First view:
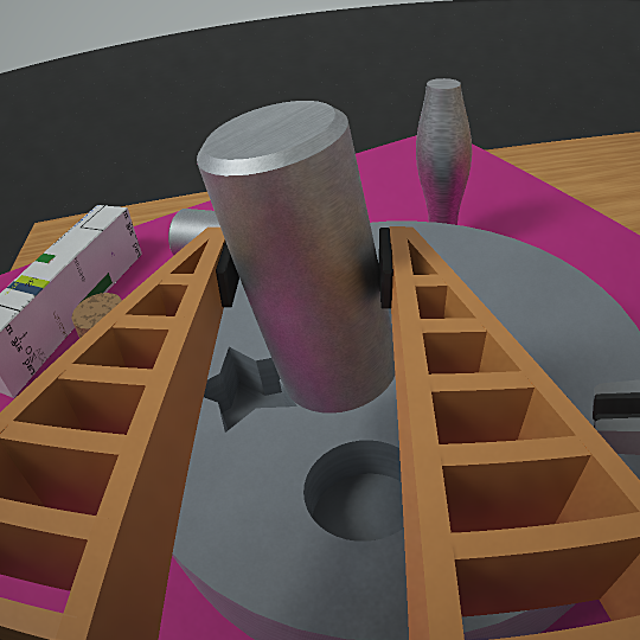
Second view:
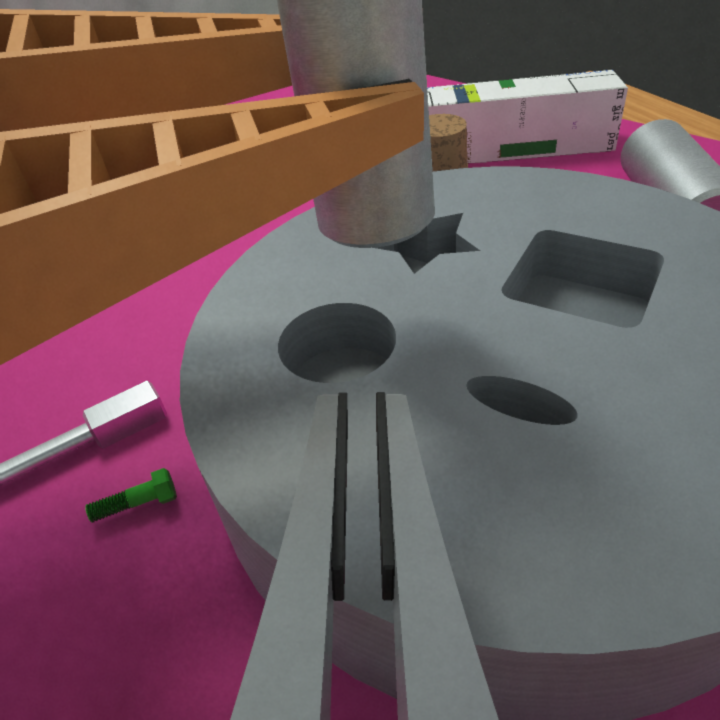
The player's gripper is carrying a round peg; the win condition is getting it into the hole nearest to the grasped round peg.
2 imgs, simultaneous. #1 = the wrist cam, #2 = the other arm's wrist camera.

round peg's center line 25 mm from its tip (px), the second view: (364, 124)
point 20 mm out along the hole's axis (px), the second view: (327, 282)
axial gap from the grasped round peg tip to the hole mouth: 31.2 mm
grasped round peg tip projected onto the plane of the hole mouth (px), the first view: (350, 444)
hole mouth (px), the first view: (364, 488)
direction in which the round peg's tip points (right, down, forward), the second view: [0.13, 0.80, 0.59]
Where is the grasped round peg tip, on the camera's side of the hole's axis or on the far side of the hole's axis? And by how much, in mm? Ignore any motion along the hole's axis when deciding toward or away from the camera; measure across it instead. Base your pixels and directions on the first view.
15.7 mm to the far side
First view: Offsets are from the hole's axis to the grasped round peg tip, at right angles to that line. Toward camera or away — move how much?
15.7 mm toward the camera.
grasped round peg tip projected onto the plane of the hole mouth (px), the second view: (384, 318)
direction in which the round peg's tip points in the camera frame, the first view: [0.19, 0.82, 0.55]
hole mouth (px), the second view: (336, 340)
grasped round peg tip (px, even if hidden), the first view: (341, 372)
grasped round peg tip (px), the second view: (377, 224)
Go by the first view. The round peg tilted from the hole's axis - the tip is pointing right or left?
right
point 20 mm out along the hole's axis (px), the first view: (359, 446)
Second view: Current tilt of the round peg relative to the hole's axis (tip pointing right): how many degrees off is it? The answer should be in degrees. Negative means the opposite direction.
2
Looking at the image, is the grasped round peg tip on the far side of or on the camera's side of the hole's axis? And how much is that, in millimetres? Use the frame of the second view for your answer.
7.1 mm to the far side
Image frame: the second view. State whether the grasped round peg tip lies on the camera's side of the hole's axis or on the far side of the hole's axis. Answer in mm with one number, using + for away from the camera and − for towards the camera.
7.1
